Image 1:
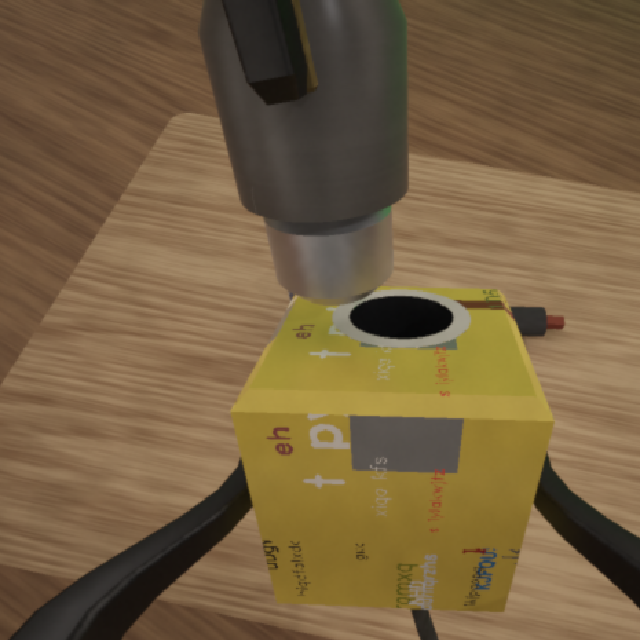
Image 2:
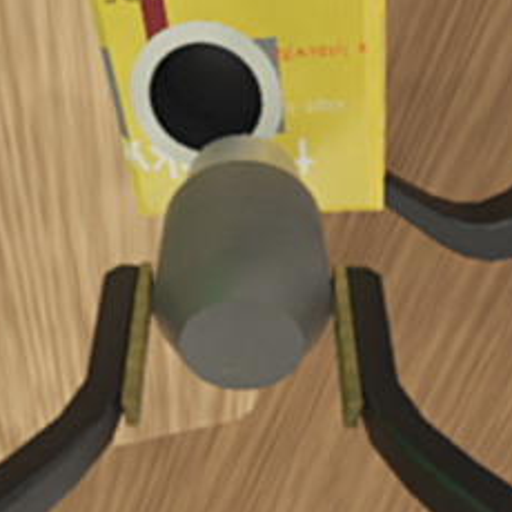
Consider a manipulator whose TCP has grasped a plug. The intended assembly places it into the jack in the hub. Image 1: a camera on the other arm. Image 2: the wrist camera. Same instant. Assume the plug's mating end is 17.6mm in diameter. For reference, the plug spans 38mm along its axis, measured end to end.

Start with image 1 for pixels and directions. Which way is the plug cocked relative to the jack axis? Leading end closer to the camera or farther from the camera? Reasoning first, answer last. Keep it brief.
If it were straight, the plug would be seen about 70° from end-on
It's seen about 62° from end-on
Its tail end leans 70 - 62 = 8° closer to the camera, so its leading end points farther from the camera
So: Farther
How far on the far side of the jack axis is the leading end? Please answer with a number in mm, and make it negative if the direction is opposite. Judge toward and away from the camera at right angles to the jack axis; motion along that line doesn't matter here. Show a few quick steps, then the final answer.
Image 1: leading end at [337, 284], jack at [401, 315]
Image 2: leading end at [243, 179], jack at [205, 100]
Let g be the gap along the axis, d the offset away from image 1's camera, and s the offset to the right in image 1
s ≈ -10.3 mm
In image 1 it looks 4.5 mm out along the axis: 0.91 g + 0.4 d + 0.03 s = 4.5
In image 2 it looks 10.2 mm across the axis (right is positive): -0.8 d - 0.6 s = 10.2
Solving: g = 7.5 mm, d = -5.0 mm
So: -5.0
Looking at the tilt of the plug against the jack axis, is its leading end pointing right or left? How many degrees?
3 degrees right
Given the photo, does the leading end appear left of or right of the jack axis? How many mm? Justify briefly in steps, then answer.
Leading end at [337, 284], jack at [401, 315]
Gap along the axis ≈ 7.5 mm
Pushed straight in, it lands at [340, 329]
Its miss has a component of 61.3 px left
Scale that way ≈ 5.94 px/mm
Offset = 61.3 / 5.94 = 10.3 mm
So: 10.3 mm left
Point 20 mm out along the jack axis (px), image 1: [403, 189]
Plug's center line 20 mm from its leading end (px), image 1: [318, 137]
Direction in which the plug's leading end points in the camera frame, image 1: [0.03, 0.71, 0.70]
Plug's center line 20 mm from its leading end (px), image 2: [242, 256]
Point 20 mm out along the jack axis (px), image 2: [177, 161]
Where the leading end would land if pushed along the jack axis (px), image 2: [250, 156]
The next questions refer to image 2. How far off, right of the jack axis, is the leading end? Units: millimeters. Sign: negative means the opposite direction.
9.7
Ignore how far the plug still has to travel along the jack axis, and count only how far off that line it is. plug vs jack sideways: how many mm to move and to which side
9.7 mm, left
